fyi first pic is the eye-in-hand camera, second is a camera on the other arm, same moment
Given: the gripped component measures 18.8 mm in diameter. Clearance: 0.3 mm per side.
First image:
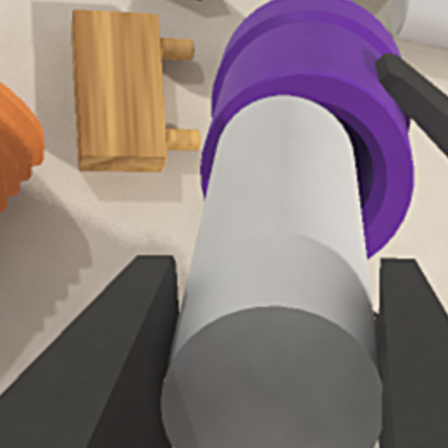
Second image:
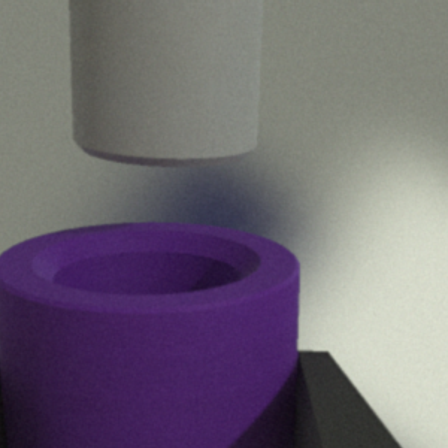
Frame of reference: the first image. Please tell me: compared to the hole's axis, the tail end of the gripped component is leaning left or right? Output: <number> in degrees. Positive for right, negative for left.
1.1
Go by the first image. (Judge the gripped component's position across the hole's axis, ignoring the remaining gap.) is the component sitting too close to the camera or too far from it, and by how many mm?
too close to the camera, 5 mm
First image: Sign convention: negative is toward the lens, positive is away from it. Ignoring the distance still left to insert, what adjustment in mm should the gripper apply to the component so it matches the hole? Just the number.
5
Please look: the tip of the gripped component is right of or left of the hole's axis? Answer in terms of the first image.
left
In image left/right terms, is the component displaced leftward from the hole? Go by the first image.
Yes
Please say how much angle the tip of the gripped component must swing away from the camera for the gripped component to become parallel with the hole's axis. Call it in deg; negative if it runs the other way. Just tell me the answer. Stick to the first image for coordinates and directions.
-1.4
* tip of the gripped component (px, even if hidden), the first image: [285, 162]
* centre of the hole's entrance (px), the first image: [307, 178]
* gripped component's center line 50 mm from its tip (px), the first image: [278, 304]
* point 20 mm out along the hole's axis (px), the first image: [305, 227]
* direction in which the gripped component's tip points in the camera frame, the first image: [-0.08, -0.44, 0.89]
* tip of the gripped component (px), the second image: [165, 150]
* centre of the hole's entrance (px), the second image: [147, 259]
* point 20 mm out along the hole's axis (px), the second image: [141, 51]
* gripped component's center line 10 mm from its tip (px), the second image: [166, 47]
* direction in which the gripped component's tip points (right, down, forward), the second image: [-0.05, 0.90, 0.44]
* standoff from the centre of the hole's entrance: 10 mm
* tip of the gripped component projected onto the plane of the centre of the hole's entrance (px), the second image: [167, 244]
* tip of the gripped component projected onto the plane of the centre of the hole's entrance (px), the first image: [287, 141]
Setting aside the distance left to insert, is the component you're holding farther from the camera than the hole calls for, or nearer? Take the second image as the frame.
Farther
